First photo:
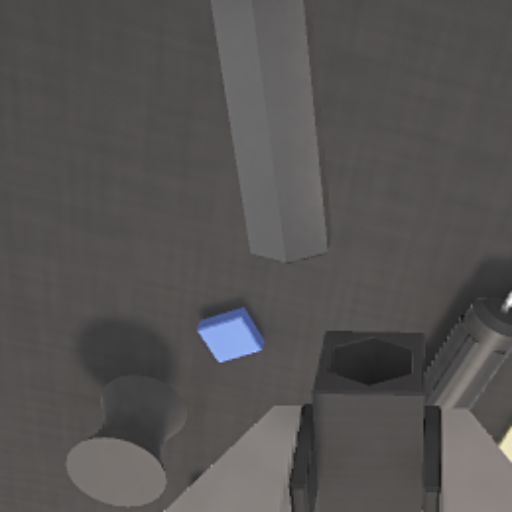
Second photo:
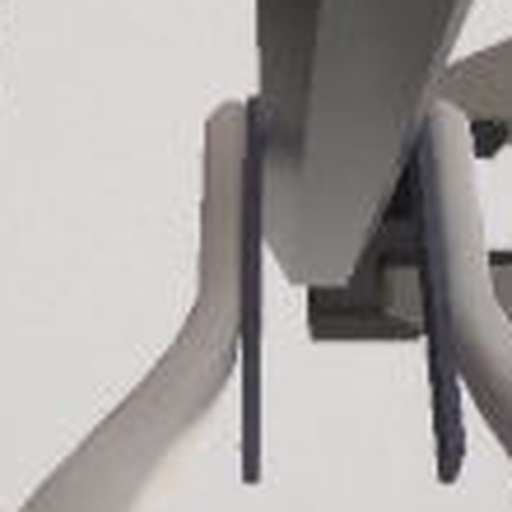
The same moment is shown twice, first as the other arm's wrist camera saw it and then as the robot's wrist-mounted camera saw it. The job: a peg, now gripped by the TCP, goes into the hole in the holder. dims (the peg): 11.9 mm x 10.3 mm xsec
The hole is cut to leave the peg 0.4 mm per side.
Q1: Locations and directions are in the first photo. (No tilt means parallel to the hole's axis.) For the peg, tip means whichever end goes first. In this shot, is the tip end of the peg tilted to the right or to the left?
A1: It's tilted to the right.
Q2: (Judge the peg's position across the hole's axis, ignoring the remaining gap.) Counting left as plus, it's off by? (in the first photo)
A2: 10.0 mm
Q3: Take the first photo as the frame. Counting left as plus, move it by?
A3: -10.0 mm
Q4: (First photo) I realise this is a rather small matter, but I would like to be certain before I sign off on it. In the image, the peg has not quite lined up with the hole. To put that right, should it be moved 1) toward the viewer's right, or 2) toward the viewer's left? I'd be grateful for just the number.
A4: 1
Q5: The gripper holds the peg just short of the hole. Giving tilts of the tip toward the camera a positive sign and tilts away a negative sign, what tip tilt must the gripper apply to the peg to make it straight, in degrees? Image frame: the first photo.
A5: +2.7°
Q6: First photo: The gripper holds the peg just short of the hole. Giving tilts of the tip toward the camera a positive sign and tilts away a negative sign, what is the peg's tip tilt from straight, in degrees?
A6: -2.7°
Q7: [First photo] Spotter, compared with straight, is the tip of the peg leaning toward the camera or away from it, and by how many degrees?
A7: Away from the camera, 2.7°
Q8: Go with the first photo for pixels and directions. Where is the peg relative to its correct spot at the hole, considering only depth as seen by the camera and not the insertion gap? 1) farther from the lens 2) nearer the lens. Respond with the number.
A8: 1
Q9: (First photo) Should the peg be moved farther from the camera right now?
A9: No
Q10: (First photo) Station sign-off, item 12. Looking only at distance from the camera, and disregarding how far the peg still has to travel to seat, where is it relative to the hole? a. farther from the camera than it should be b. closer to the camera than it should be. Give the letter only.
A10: a
